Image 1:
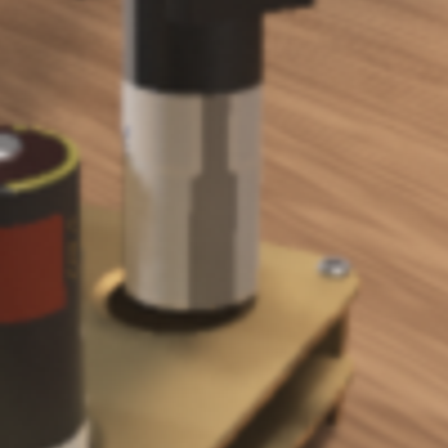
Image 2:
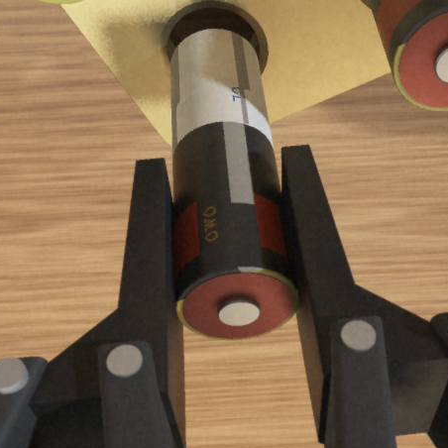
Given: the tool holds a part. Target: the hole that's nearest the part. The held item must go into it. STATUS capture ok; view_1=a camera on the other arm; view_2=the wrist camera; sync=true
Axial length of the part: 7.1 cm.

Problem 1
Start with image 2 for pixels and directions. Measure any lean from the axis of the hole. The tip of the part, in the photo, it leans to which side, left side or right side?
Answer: left

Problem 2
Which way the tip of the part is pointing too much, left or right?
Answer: It points too much to the left.

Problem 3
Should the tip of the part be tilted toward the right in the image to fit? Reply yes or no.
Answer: yes

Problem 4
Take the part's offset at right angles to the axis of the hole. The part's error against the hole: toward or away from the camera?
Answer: Away

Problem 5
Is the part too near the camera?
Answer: No

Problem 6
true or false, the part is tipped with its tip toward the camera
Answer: true

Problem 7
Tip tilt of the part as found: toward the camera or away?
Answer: As found, the tip is tilted 3° toward the camera.
